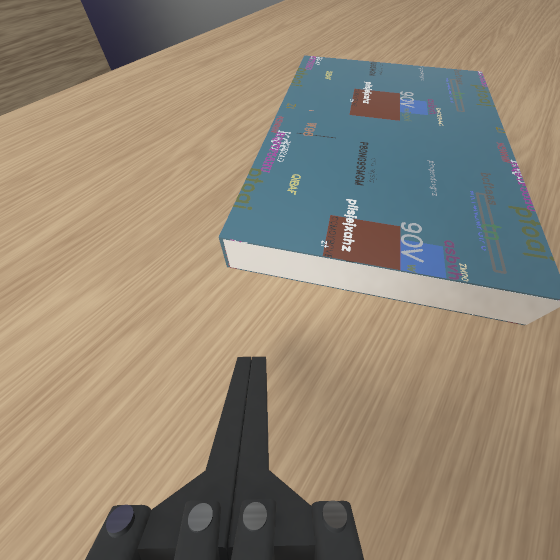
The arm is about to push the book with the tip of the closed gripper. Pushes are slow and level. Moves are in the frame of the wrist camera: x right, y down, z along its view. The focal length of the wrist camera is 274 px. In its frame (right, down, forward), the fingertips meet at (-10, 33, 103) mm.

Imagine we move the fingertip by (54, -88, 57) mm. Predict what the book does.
It slides along with almost no turn.
